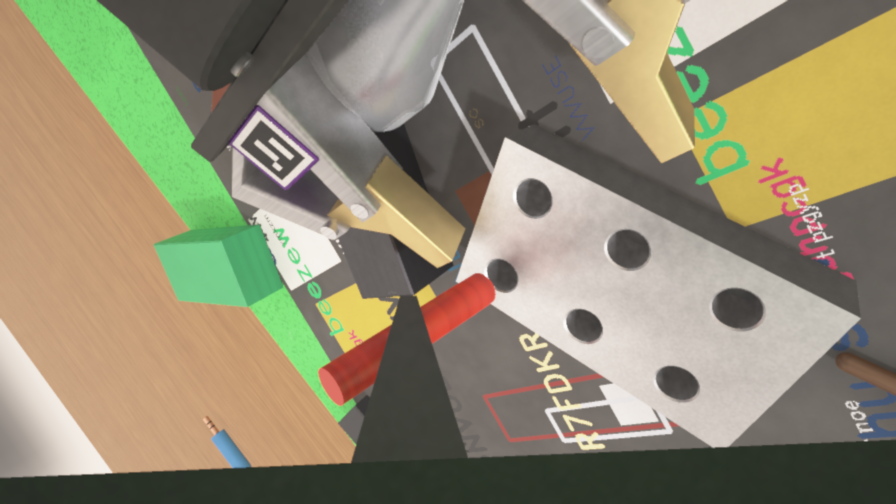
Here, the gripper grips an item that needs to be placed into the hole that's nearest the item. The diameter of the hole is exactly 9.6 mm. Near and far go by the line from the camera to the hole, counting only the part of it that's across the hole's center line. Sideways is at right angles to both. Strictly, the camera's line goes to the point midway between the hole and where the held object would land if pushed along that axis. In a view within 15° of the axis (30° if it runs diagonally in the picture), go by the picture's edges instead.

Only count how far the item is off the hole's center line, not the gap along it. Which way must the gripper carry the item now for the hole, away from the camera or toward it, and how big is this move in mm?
Toward the camera, 1.5 mm.
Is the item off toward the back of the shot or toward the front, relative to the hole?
Toward the back
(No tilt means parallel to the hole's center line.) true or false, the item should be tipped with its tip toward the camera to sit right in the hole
false
